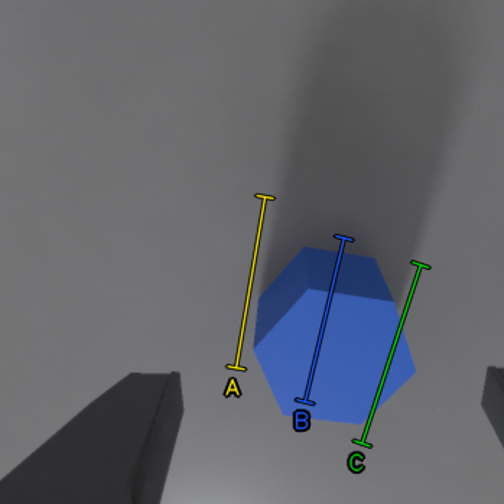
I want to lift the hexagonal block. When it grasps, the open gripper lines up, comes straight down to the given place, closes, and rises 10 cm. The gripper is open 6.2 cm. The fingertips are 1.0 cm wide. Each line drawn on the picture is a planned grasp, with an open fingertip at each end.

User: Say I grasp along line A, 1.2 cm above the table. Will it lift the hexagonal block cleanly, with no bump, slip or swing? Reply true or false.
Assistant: false
